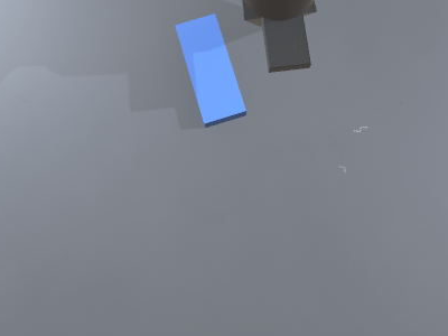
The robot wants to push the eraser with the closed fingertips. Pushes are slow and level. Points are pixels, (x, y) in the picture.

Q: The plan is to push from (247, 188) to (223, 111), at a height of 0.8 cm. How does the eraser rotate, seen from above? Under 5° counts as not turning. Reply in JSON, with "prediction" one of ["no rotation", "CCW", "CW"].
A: {"prediction": "no rotation"}
